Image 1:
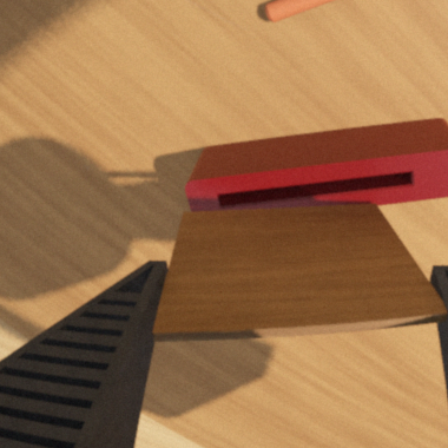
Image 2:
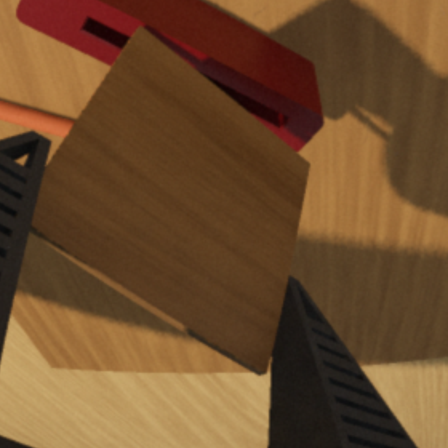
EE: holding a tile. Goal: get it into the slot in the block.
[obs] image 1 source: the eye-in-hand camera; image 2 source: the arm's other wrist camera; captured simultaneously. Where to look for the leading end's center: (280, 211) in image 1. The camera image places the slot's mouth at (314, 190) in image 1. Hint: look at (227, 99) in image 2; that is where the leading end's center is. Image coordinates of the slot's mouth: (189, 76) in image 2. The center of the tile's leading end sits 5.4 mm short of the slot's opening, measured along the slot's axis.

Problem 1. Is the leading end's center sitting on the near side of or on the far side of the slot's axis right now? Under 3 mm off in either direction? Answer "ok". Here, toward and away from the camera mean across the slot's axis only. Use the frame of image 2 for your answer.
ok
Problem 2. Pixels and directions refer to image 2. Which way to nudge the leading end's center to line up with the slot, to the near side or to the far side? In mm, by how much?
Near side, 2.0 mm
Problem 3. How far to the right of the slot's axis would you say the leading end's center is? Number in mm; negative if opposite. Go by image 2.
9.9
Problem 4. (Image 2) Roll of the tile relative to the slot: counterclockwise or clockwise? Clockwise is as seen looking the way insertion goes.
Clockwise
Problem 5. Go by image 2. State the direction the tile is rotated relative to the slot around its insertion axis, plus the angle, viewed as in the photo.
clockwise, 8.4°
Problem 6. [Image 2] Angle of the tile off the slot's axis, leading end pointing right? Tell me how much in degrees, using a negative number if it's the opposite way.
11.3
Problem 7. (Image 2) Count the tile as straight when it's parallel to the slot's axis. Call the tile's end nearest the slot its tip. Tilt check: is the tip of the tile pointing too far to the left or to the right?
right
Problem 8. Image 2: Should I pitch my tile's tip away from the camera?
Yes.
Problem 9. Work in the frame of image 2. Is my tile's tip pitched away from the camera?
No.
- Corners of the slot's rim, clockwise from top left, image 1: (216, 195), (412, 172), (412, 185), (219, 207)
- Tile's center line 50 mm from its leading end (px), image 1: (300, 305)
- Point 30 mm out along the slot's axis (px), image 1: (313, 249)
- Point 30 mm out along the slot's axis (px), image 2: (177, 158)
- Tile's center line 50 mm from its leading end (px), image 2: (164, 266)
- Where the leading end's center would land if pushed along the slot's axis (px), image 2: (228, 86)
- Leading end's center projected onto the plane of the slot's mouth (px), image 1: (281, 201)
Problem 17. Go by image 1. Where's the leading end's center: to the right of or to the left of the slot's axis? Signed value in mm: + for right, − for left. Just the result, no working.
-9.1
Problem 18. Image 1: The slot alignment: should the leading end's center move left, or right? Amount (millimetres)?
Right, 9.1 mm
